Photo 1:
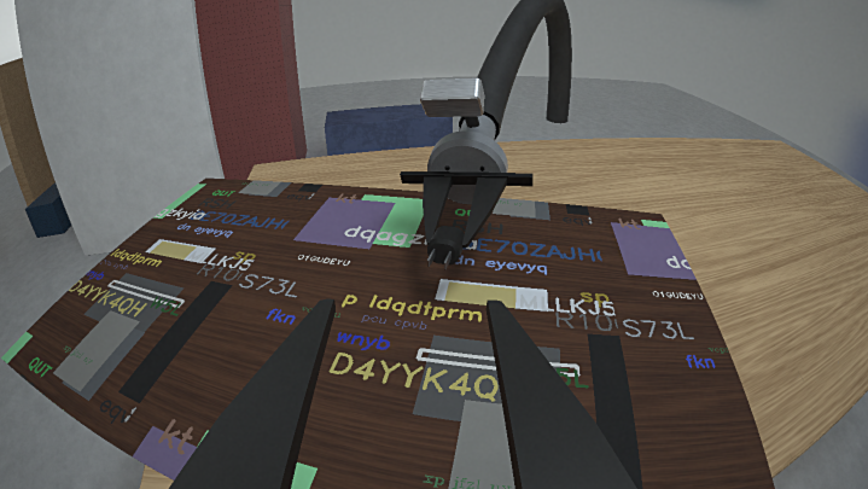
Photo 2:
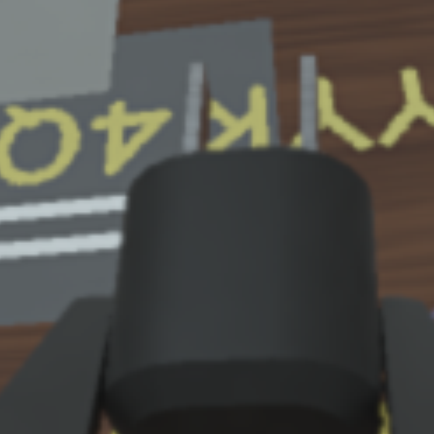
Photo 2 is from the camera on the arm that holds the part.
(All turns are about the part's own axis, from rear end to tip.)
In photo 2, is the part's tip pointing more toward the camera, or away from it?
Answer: Away
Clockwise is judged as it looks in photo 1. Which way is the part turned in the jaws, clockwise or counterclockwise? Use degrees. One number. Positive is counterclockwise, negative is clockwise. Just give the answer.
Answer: -5
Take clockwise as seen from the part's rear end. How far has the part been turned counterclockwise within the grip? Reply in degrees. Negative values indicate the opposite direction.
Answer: +5
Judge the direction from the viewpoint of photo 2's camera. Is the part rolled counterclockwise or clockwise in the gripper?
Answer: Counterclockwise
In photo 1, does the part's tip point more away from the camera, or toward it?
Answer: Toward
